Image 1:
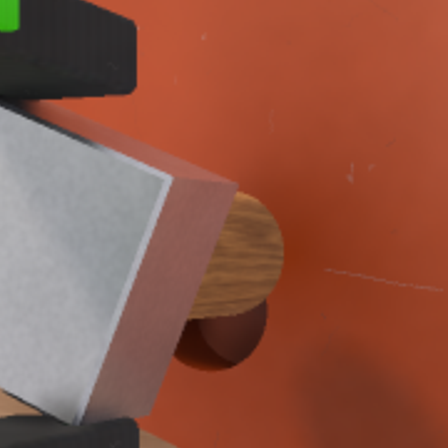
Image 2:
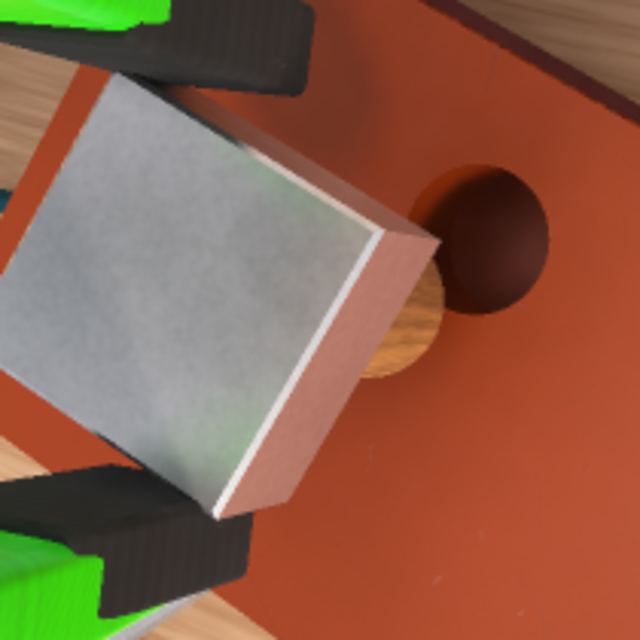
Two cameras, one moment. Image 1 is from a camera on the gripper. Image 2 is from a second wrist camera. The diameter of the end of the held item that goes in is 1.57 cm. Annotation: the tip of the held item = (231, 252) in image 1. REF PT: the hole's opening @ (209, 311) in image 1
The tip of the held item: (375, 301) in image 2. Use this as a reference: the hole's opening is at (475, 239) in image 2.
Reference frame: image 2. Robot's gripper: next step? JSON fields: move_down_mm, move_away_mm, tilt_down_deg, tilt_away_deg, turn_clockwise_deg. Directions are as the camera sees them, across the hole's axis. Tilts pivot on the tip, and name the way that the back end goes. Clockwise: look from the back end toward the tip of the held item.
{"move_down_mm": -7.2, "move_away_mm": -7.2, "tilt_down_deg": 1, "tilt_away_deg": 3, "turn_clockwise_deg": 0}
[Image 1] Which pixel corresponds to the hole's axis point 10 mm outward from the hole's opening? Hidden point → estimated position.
(182, 312)
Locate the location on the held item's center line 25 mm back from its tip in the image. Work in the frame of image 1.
(145, 252)
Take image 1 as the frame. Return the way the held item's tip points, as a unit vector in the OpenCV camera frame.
[0.41, -0.02, 0.91]
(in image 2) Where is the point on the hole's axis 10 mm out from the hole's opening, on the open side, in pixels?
(447, 235)
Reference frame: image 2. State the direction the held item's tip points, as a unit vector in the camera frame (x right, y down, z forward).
[0.32, 0.01, 0.95]
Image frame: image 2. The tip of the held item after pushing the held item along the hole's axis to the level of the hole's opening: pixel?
(408, 301)
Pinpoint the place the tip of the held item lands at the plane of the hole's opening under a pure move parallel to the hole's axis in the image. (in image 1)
(257, 254)
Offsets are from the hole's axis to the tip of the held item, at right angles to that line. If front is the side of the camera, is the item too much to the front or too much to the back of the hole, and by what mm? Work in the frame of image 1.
Too much to the front, 7 mm.
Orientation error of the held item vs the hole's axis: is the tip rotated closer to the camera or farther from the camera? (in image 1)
closer
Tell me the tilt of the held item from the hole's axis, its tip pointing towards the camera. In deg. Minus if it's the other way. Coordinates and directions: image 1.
3
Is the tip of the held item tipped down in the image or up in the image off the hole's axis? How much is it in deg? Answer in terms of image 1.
1° up
